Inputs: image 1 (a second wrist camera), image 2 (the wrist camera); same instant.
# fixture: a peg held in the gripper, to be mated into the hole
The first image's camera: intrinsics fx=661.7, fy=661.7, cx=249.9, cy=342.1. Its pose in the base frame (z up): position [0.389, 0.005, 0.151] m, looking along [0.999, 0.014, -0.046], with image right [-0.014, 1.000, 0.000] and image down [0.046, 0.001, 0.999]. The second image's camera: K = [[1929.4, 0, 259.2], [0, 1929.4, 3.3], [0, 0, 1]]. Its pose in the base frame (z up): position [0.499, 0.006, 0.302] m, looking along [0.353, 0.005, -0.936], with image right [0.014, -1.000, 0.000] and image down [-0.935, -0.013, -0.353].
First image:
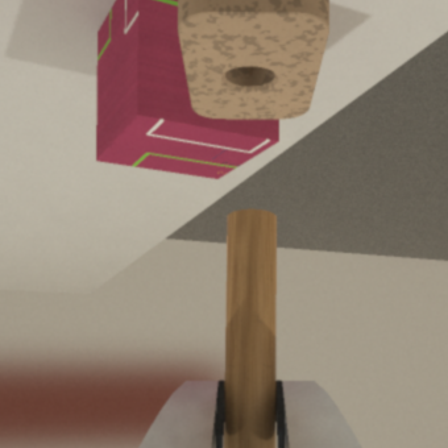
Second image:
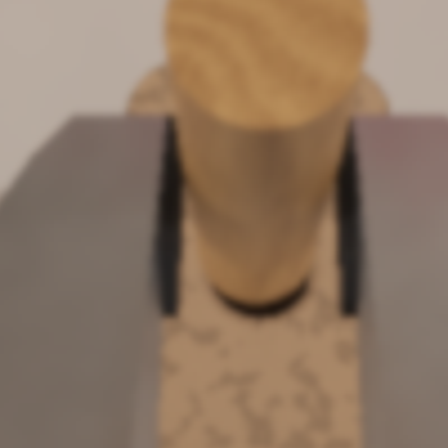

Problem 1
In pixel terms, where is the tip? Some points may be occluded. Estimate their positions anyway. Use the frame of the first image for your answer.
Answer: (251, 217)
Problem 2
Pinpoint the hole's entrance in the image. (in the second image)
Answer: (260, 266)
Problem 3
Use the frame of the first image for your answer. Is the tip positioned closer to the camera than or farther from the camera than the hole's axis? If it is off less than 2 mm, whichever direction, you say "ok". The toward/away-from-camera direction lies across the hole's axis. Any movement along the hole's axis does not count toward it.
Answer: Closer
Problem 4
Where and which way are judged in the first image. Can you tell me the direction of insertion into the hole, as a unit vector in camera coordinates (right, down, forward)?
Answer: [0.00, -1.00, 0.05]
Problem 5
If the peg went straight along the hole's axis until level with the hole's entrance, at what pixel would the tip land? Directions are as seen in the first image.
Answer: (251, 68)
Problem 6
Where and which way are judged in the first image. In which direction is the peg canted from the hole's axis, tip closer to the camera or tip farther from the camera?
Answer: Farther
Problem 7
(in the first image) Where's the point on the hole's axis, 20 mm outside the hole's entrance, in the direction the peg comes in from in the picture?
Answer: (249, 158)
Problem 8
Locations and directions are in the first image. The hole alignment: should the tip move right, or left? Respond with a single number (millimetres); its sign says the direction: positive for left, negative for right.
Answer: 0.5
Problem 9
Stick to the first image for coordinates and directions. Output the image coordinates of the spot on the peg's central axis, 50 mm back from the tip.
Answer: (250, 430)
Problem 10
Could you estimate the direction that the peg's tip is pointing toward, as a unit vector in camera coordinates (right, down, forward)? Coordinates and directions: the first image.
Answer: [0.01, -0.99, 0.14]
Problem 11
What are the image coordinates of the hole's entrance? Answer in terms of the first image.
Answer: (249, 79)
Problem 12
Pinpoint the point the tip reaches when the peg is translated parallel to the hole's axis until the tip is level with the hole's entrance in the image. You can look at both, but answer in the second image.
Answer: (256, 316)
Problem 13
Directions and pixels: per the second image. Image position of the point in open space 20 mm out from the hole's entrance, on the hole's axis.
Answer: (260, 224)
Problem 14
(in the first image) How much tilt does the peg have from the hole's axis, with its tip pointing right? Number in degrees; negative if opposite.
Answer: 0.5
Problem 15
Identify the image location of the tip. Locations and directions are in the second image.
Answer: (255, 243)
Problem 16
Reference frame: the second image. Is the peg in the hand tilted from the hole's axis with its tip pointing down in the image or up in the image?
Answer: Up
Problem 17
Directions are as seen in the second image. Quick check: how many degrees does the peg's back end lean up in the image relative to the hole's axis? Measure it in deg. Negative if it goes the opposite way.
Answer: -5.5
